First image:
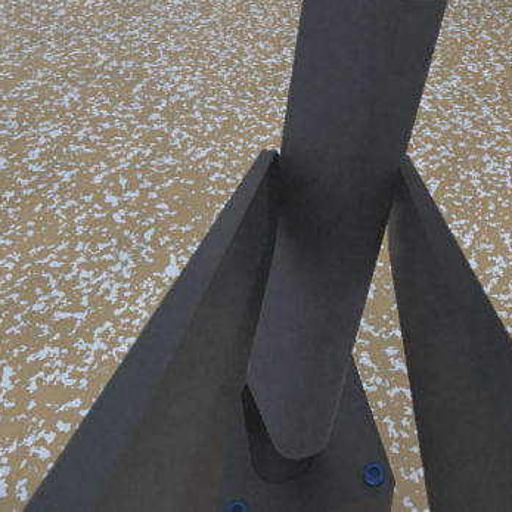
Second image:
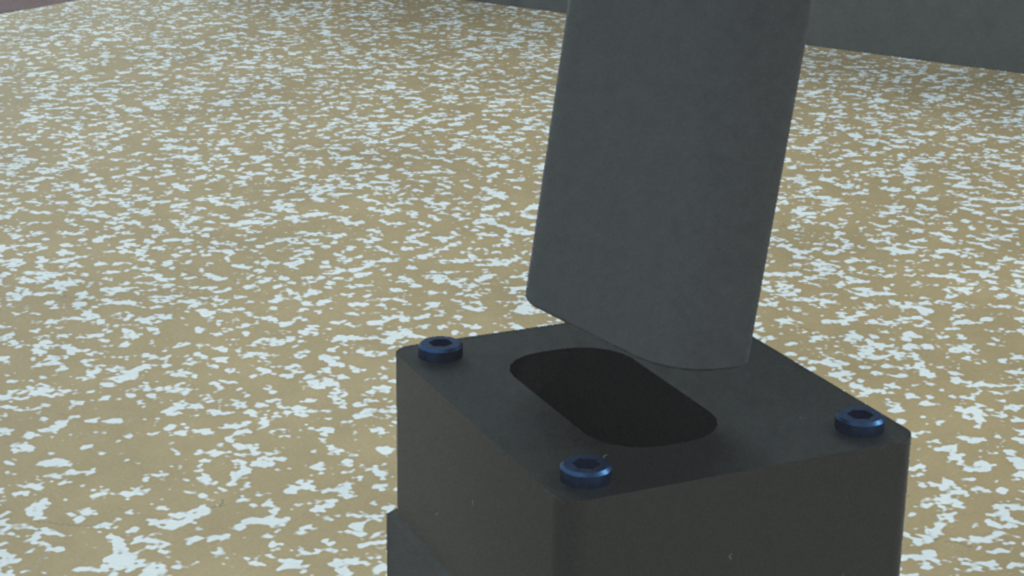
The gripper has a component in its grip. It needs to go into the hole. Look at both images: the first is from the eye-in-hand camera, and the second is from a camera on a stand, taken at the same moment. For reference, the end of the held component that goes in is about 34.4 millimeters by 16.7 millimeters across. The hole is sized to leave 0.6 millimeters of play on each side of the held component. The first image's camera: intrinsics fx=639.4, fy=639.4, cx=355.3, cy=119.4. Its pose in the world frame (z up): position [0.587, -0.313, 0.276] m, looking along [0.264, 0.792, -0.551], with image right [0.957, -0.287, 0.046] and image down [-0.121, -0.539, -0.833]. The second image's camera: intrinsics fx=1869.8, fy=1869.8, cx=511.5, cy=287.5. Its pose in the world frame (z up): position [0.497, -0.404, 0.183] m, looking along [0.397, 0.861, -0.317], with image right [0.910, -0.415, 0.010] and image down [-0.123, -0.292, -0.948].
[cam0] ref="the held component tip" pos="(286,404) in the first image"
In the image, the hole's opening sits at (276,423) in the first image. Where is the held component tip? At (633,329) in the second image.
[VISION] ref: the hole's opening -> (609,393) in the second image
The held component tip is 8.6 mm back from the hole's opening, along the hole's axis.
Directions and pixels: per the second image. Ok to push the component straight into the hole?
Not yet. Tilt the component's top 7 degrees to the left and 4 degrees toward the viewer, pivoting on its tip. Twist it 11 degrees clockwise, as seen from its top. Shift the component 2.8 mm to the left and 1.5 mm toward the viewer. Then guide it straight in.

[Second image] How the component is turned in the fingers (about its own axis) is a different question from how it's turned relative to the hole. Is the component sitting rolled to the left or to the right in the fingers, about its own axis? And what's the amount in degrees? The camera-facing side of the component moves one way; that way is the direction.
right, 28 degrees
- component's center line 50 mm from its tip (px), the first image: (311,282)
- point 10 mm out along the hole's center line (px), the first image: (275,403)
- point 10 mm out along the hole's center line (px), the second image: (611,321)
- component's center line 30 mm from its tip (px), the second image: (670,102)
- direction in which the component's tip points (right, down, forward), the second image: [-0.14, 0.96, 0.25]
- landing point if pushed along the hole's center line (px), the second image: (631,390)
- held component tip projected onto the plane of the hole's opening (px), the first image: (286,420)

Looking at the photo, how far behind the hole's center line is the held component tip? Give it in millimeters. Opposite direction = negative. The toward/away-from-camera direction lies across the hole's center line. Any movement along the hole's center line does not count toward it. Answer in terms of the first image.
0.5
